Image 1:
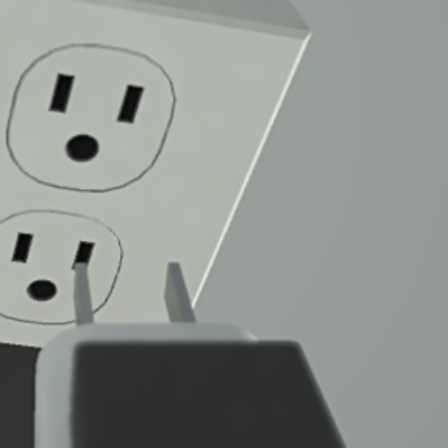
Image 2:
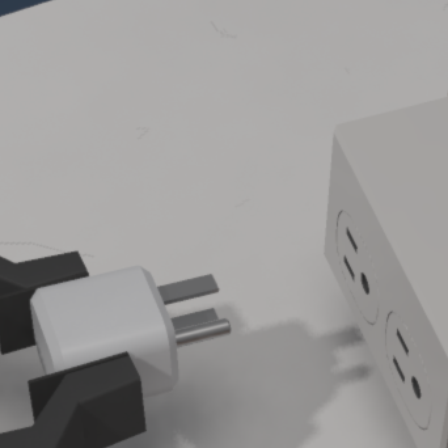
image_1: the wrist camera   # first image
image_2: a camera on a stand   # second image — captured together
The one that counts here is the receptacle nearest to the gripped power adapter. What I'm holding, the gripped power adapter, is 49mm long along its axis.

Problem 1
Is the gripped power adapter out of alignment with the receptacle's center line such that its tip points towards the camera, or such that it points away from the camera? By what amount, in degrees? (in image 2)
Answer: Towards, 1°

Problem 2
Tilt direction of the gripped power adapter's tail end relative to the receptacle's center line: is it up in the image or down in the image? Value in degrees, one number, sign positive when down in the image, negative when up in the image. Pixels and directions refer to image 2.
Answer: -2

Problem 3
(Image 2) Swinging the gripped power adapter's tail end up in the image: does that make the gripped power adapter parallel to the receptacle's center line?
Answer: No

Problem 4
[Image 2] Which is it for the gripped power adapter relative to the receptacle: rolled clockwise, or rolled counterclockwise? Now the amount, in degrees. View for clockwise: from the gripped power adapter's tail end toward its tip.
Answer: Counterclockwise, 11°

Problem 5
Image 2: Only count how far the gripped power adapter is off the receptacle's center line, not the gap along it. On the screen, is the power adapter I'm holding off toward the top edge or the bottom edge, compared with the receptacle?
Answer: bottom

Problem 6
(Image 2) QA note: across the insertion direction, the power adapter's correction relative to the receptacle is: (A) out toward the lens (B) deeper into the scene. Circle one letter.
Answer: B

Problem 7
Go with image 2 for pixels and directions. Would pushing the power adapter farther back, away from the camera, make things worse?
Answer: No
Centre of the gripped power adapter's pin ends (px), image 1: x=122, y=305
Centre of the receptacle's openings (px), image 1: x=89, y=122
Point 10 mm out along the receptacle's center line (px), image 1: x=94, y=154
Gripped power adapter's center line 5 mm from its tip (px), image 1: x=127, y=332
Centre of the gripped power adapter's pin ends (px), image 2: x=222, y=311
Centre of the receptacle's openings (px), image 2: x=357, y=267
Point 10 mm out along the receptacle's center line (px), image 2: x=323, y=276
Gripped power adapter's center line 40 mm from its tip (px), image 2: x=77, y=347
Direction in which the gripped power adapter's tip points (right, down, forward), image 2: [0.92, -0.22, 0.32]
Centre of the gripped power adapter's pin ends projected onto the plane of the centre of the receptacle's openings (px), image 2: x=362, y=273
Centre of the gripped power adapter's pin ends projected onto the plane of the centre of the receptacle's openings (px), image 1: x=95, y=140
